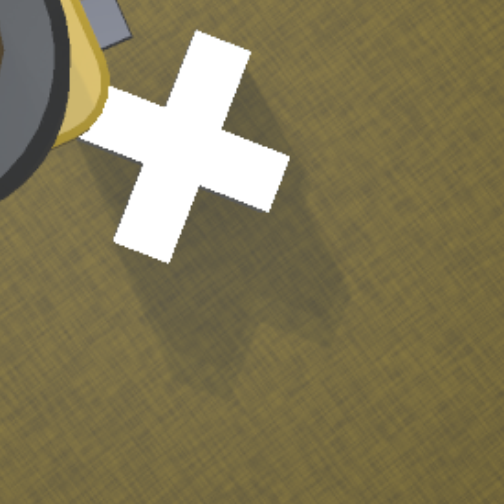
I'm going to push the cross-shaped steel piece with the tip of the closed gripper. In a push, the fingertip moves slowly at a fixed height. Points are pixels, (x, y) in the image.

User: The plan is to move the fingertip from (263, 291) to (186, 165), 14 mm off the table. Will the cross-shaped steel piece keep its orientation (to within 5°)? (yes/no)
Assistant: yes

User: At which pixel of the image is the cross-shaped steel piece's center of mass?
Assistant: (180, 148)
